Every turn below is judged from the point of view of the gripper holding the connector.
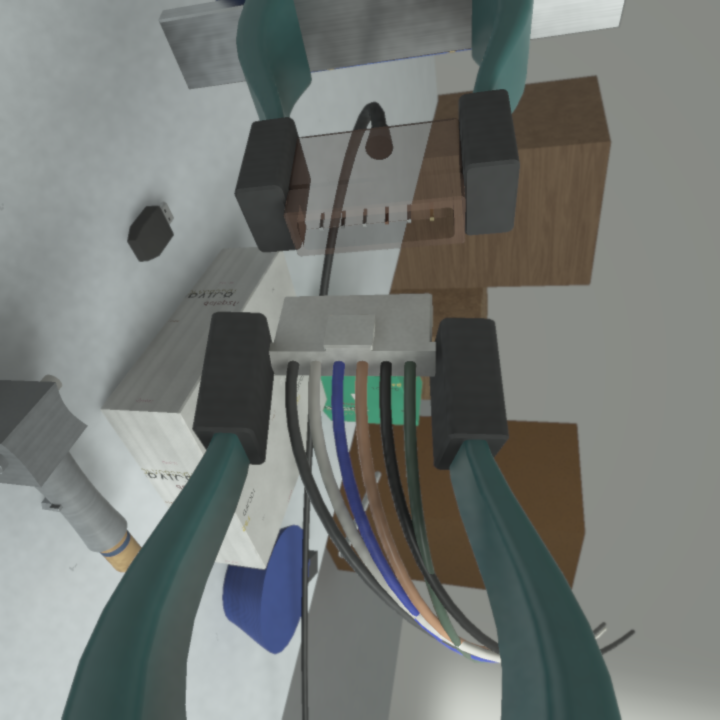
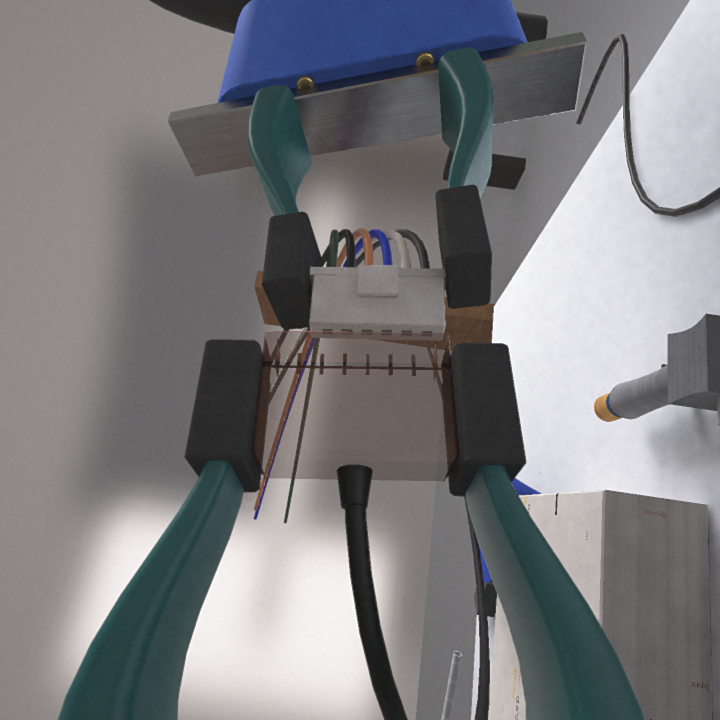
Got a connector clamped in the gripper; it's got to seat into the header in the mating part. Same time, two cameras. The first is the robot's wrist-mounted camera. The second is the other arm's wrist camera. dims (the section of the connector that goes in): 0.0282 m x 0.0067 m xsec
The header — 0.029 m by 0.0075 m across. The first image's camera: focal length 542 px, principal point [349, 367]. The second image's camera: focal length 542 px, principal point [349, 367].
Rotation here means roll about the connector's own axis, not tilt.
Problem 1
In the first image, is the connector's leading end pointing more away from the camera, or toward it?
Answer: Away
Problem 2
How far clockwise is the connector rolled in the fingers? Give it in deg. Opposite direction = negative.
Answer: -8
